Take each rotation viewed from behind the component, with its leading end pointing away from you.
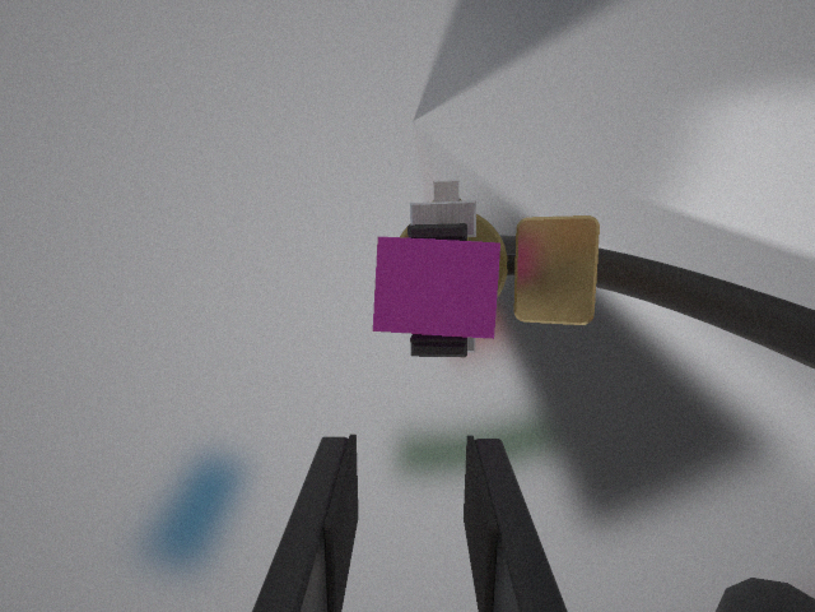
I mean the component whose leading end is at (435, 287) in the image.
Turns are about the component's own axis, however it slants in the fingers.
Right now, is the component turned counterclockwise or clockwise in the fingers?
Counterclockwise
